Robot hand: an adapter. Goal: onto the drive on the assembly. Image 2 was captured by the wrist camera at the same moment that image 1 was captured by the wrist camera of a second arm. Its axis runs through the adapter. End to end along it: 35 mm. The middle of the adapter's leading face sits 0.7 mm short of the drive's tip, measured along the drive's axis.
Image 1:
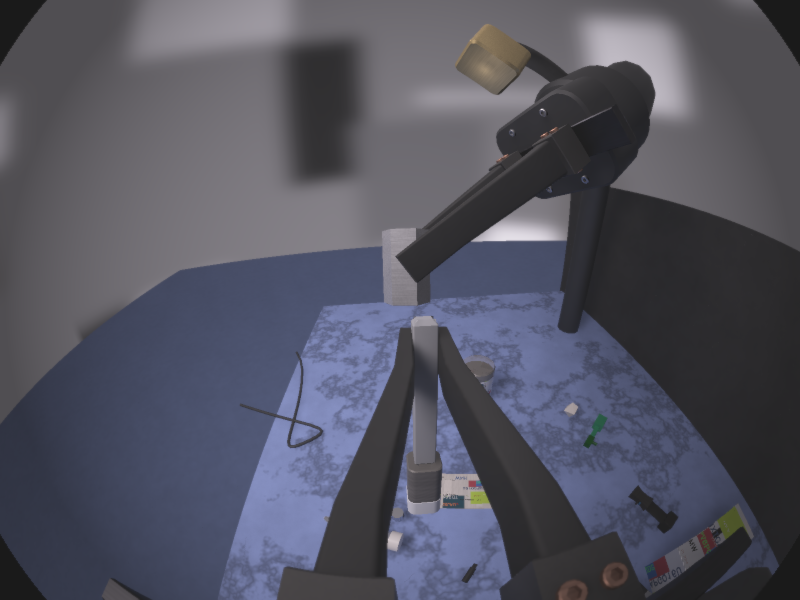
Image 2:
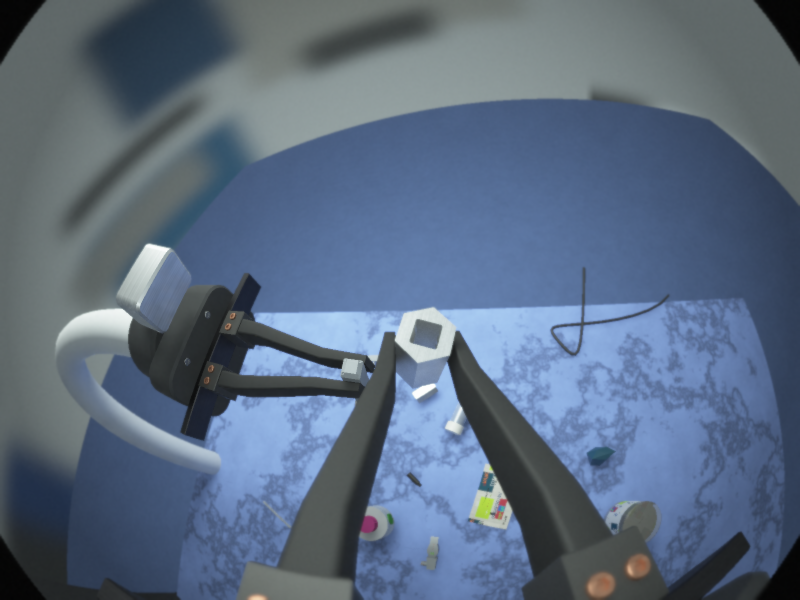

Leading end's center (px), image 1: (407, 302)
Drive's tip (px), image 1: (424, 317)
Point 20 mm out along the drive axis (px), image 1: (423, 264)
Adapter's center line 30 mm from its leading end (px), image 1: (405, 239)
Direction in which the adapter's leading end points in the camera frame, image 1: [0.02, 0.99, 0.15]
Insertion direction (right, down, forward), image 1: [0.03, 0.99, 0.16]
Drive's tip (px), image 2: (351, 367)
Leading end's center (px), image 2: (419, 366)
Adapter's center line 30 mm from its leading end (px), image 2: (425, 339)
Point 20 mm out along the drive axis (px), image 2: (343, 350)
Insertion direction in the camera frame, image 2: [0.00, 0.54, 0.84]
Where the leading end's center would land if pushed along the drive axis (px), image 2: (419, 366)
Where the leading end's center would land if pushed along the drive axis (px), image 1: (407, 304)
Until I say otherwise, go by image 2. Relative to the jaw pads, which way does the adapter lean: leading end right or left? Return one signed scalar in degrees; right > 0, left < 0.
-0.6
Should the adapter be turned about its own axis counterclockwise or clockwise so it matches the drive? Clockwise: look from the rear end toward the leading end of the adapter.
Counterclockwise
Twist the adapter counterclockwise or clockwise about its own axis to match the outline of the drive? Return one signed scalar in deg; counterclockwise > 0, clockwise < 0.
9.7
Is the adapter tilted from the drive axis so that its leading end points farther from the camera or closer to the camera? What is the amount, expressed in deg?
Farther, 0.5 degrees
